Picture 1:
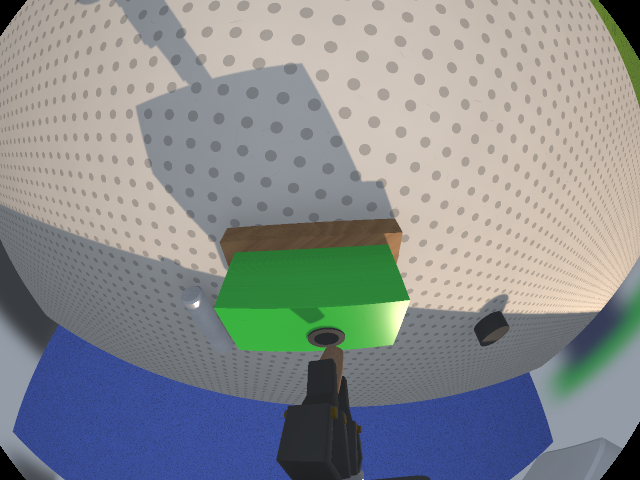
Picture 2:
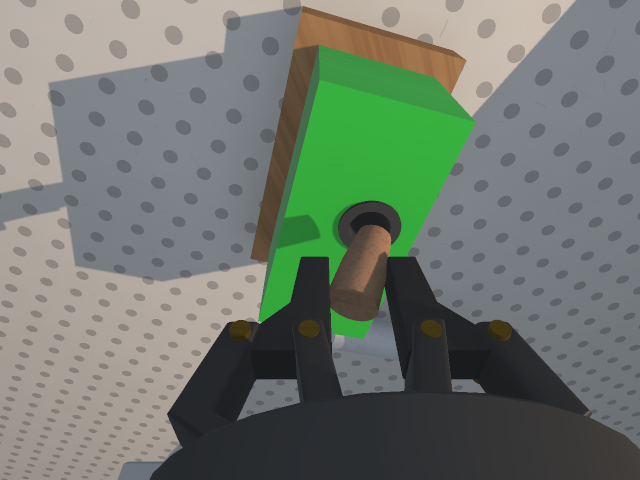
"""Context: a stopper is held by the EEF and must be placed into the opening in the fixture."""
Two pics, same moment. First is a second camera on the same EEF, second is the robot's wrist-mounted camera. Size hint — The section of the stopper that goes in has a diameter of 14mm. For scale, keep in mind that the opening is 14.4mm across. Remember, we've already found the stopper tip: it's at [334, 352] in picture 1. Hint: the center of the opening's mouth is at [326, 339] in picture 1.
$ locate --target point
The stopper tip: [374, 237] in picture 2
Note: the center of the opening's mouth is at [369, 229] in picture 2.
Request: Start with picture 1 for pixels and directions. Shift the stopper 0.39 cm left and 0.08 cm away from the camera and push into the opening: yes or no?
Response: No. Swing the stopper's rear end 14 degrees right and 17 degrees away from the camera, pivoting on its leading end. Then make that move, and guide it straight in.
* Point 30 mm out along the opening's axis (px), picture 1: [328, 387]
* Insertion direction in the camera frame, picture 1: [0.00, -0.59, 0.81]
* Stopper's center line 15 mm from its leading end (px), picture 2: [362, 272]
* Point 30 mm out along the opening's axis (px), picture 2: [381, 292]
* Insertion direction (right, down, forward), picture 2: [0.00, -0.58, 0.81]
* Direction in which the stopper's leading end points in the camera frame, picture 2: [0.33, -0.67, 0.66]
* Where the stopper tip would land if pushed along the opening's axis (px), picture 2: [371, 219]
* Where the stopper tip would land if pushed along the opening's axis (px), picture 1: [333, 338]
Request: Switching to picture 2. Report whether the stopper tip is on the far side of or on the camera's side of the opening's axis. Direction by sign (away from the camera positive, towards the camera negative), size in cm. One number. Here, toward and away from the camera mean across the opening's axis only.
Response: -0.38
